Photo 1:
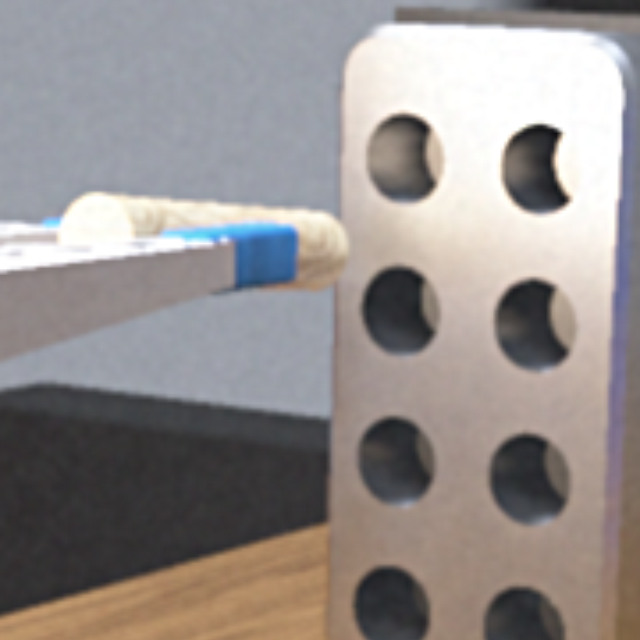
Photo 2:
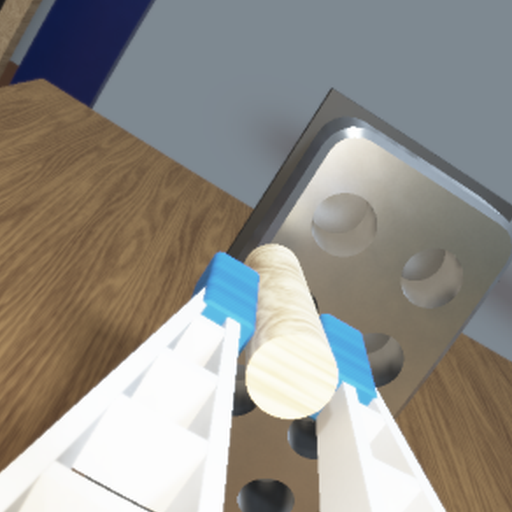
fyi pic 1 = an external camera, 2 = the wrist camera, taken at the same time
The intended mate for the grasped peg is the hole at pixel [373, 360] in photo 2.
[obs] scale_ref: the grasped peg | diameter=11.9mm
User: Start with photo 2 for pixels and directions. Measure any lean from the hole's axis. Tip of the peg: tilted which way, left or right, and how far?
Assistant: 4° to the left

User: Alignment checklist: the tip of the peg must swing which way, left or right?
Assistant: right

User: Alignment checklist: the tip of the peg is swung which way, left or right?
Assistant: left

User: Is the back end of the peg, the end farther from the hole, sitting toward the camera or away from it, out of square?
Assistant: Toward the camera

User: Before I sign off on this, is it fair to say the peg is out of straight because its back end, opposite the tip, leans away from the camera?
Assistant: No

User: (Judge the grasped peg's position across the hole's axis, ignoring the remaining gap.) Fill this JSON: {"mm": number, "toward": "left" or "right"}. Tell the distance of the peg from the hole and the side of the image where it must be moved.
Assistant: {"mm": 19.0, "toward": "right"}

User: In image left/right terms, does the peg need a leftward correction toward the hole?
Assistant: No

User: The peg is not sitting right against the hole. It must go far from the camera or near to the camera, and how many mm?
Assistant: Far from the camera, by 28.7 mm.

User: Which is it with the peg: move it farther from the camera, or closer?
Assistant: Move it farther from the camera, 28.7 mm.

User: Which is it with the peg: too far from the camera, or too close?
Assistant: Too close to the camera, 28.7 mm.
